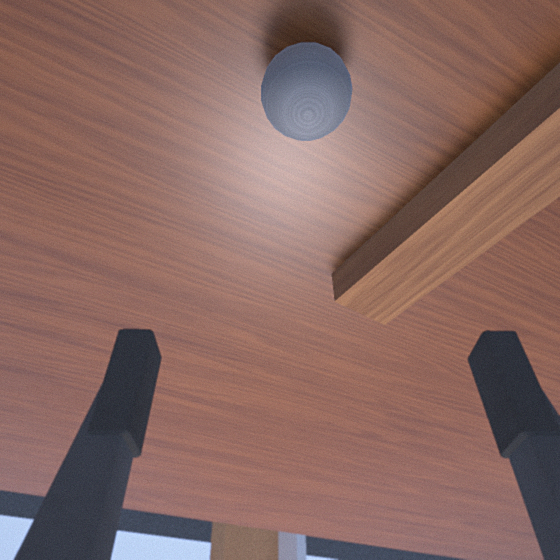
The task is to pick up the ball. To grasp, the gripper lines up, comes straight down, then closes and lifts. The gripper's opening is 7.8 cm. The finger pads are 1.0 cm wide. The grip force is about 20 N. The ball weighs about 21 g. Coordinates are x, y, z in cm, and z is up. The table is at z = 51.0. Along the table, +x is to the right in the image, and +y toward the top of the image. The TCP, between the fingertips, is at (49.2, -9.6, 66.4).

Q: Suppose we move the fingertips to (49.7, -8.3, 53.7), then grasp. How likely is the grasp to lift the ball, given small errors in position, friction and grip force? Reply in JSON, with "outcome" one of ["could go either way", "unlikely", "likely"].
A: {"outcome": "could go either way"}
